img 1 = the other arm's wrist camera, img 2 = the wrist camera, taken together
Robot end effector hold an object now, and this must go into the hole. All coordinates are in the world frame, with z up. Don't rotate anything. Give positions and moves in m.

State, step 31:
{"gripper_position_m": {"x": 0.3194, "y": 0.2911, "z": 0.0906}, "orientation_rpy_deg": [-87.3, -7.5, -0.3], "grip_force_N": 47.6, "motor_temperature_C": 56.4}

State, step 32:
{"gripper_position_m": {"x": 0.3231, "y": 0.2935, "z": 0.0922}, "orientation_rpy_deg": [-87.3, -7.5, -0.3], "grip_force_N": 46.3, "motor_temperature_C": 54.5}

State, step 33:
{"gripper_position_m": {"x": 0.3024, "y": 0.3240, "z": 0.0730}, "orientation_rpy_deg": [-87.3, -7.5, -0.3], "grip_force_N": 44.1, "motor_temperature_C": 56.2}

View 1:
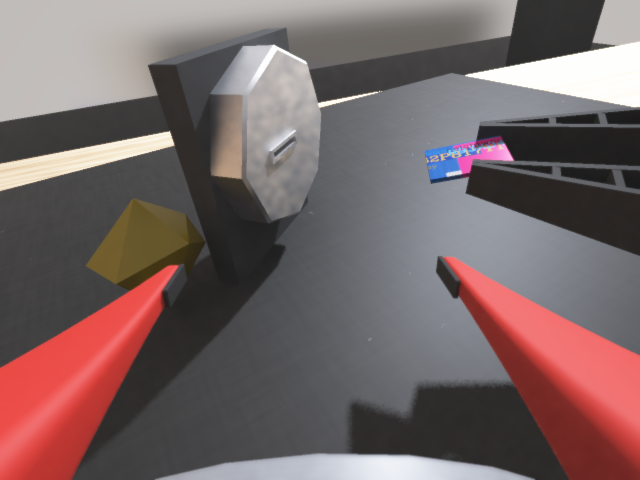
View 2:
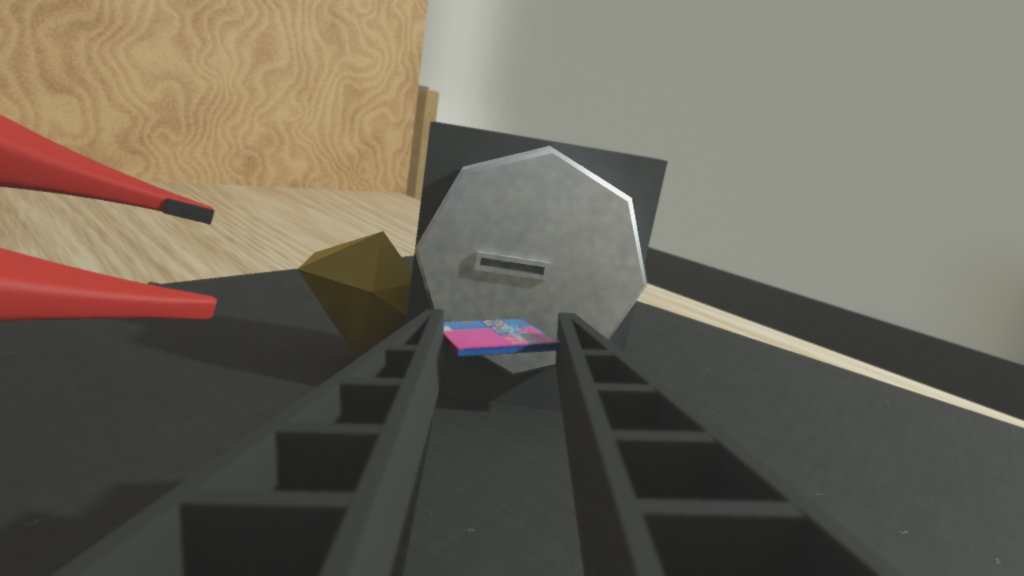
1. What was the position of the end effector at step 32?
{"x": 0.3231, "y": 0.2935, "z": 0.0922}

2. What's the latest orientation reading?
[-87.3, -7.5, -0.3]

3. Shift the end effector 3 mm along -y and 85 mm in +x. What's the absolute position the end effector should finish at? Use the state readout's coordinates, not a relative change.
{"x": 0.3874, "y": 0.3210, "z": 0.0730}
